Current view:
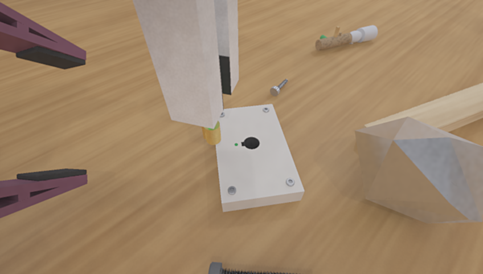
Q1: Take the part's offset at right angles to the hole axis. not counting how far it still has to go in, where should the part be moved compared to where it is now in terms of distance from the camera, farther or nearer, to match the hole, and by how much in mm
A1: farther, 3.3 mm
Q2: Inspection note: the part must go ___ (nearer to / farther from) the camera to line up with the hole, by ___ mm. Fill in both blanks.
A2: Farther from, 3.3 mm
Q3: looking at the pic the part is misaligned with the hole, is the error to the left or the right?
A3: to the left
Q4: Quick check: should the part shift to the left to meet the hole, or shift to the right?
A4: It should shift to the right.
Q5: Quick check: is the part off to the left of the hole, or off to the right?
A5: It's off to the left.
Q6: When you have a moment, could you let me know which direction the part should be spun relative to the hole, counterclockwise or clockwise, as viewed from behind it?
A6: Counterclockwise
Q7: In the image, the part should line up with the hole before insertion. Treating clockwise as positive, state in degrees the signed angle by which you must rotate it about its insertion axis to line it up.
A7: -25°
